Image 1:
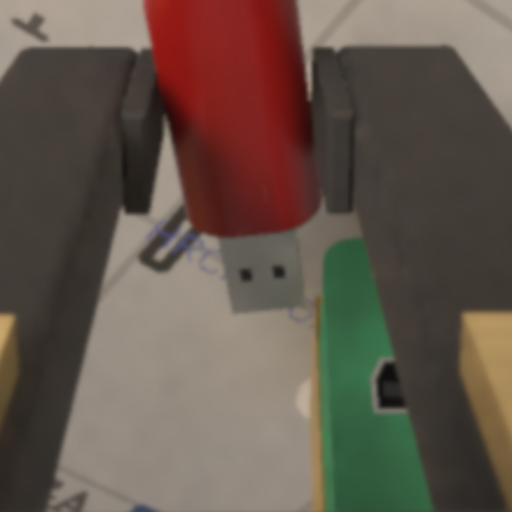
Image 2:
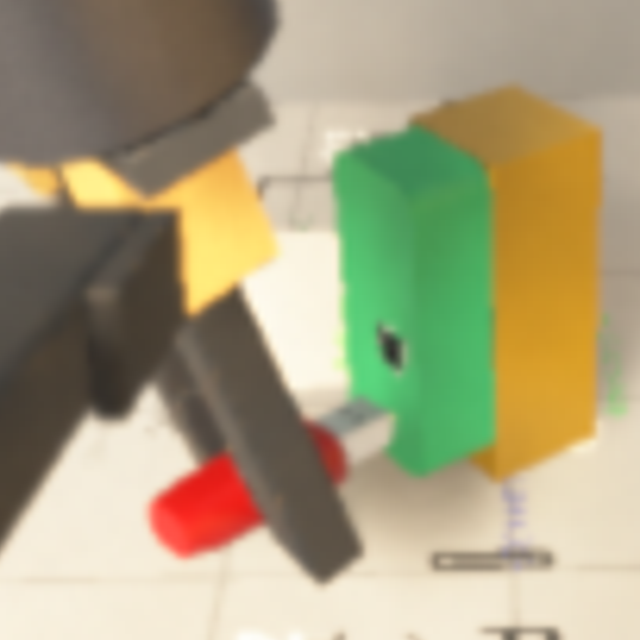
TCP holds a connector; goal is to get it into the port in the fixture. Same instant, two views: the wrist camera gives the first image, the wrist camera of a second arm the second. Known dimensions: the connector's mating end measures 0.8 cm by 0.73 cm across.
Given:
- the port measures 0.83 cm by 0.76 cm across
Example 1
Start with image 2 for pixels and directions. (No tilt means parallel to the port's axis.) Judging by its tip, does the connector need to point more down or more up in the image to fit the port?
down
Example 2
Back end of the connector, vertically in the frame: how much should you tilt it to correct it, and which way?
4°, up
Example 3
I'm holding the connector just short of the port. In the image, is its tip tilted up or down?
Up
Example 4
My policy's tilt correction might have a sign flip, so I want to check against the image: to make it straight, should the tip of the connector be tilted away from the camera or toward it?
The tip should be tilted toward the camera.
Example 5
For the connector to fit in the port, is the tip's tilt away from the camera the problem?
Yes
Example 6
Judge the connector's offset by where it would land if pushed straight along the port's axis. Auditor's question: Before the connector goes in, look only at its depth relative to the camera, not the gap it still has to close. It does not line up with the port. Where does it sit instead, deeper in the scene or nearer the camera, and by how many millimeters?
Nearer the camera, 12.7 mm
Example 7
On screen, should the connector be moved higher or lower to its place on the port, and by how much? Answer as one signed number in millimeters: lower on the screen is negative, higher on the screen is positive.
+11.2 mm
